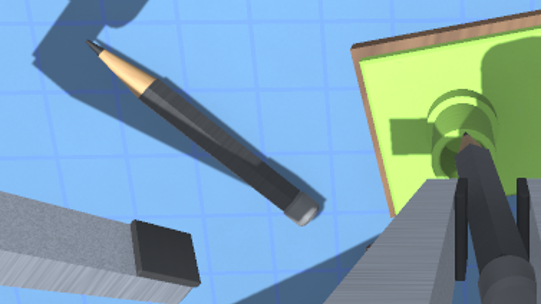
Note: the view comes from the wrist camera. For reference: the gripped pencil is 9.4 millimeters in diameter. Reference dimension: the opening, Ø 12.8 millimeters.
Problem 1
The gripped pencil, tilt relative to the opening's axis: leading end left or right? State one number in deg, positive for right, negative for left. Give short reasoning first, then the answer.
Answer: Leading end at (465, 133)
50 mm back along its center line: (487, 211)
If it were straight, that would be at (471, 220)
The difference has a component of 16.7 px right
At about 5.22 px/mm, that's 16.7 / 5.22 = 3.2 mm
Its tail end leans asin(3.2 / 50) = 4° that way, so its leading end points left
Answer: -4
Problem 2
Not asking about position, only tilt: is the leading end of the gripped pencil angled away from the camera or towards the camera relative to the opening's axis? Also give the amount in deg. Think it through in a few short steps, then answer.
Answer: If it were straight, the gripped pencil would be seen about 20° from end-on
It's seen about 18° from end-on
Its tail end leans 20 - 18 = 2° towards the camera, so its leading end points away from the camera
Answer: away, 2°
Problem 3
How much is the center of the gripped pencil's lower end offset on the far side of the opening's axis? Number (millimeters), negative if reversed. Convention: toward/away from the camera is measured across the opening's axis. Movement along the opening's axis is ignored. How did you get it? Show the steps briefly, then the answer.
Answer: Leading end at (465, 133), opening at (464, 160)
Gap along the axis ≈ 1.2 mm
Pushed straight in, it lands at (465, 132)
Its miss has a component of 28.5 px towards the camera
Scale that way ≈ 3.61 px/mm
Offset = 28.5 / 3.61 = 7.9 mm
Answer: -7.9
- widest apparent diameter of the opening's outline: 49 px
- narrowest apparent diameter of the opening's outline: 45 px
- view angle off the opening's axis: 22°
